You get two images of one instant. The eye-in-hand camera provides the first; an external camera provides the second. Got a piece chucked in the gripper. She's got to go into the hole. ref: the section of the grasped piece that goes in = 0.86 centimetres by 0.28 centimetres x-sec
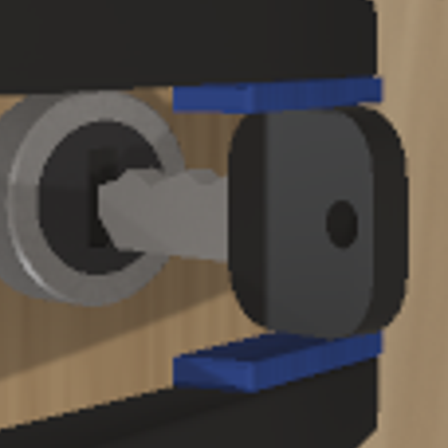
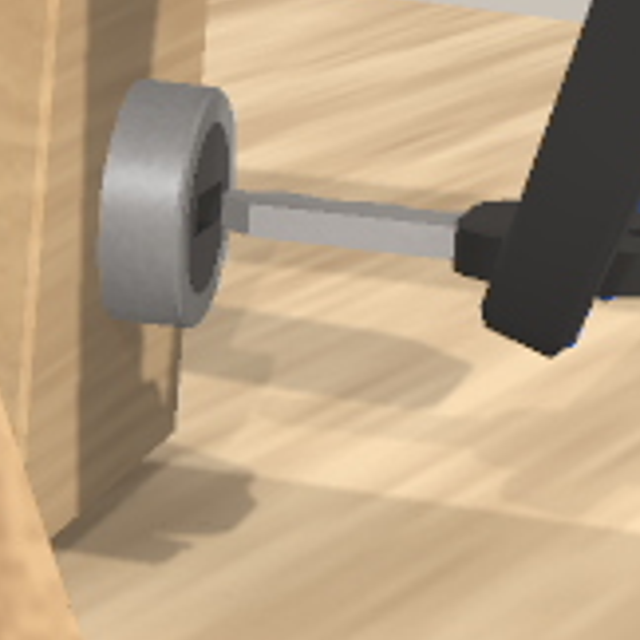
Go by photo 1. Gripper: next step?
It's lined up and straight, so slide it straight in.
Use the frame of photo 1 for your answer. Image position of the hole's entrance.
(103, 197)
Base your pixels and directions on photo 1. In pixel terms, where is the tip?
(110, 199)
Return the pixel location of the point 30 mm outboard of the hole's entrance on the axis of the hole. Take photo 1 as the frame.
(308, 217)
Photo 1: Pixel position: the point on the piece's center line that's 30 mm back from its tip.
(316, 218)
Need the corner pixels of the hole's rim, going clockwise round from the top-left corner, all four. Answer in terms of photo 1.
(87, 149), (118, 147), (118, 245), (87, 248)
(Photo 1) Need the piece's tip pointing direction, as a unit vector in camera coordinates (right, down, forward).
[-0.70, 0.02, 0.71]
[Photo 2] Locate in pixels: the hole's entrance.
(208, 208)
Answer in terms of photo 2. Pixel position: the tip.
(225, 208)
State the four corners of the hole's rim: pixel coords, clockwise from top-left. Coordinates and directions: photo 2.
(196, 196), (222, 179), (219, 219), (193, 237)
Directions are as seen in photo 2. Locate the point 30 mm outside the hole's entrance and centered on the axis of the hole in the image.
(560, 250)
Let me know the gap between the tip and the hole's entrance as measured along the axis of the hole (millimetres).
1 mm
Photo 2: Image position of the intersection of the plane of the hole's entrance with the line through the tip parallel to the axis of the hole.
(208, 205)
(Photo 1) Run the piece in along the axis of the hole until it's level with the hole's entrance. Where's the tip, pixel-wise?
(101, 198)
